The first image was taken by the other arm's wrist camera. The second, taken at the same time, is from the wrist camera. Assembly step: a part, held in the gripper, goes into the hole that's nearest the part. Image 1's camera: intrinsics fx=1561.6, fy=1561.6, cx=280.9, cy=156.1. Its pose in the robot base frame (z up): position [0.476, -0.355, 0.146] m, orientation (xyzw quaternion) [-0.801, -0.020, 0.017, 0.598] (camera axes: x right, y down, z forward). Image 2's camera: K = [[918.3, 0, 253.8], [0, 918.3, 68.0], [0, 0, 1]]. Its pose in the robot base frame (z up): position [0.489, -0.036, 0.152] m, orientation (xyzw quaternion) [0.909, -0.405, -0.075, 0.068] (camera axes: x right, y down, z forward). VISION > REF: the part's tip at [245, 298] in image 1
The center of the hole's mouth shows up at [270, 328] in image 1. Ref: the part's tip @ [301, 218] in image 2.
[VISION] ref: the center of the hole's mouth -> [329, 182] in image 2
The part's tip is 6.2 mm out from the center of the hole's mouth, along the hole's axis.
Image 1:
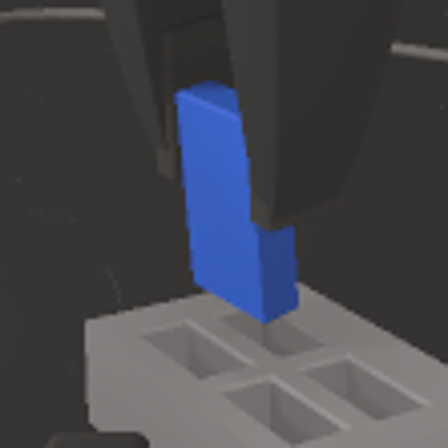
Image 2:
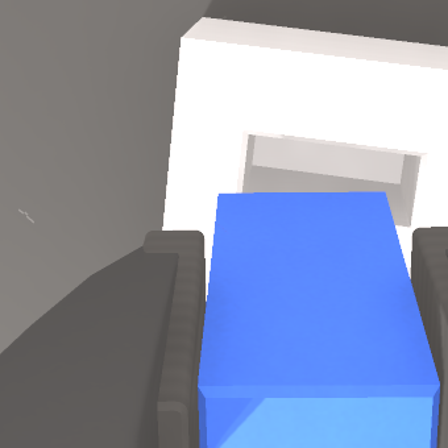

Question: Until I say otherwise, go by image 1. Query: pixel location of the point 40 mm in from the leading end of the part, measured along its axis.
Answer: [230, 115]

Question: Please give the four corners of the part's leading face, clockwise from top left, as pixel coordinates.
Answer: [199, 285], [227, 273], [293, 310], [265, 324]

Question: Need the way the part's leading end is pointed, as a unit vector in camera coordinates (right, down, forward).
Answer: [0.06, 0.91, 0.41]

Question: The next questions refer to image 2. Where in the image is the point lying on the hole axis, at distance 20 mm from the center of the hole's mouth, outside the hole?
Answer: [329, 231]

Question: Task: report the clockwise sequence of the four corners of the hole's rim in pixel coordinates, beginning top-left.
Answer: [248, 135], [421, 157], [410, 229], [240, 206]

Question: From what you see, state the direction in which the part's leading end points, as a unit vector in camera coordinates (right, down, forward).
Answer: [0.01, -0.31, 0.95]

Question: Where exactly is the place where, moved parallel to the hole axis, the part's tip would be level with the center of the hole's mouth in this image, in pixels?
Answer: [302, 203]

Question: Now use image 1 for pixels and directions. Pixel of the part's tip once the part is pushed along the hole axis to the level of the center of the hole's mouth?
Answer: [245, 326]

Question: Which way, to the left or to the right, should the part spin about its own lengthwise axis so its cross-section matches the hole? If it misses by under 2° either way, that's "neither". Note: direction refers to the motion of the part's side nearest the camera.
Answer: Left

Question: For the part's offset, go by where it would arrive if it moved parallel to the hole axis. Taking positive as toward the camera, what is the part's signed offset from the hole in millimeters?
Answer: -1.1 mm

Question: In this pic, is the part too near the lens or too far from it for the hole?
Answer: Too far

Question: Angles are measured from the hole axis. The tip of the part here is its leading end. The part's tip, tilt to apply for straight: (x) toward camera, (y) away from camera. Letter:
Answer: x

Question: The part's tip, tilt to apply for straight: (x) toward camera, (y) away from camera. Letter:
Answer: x

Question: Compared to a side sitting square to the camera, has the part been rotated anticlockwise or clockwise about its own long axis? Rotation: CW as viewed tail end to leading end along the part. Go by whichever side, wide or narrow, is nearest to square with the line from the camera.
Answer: Anticlockwise

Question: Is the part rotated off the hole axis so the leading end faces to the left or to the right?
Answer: Right

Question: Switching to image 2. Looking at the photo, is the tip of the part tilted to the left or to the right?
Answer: To the left.

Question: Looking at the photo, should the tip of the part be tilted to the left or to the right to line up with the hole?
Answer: To the right.
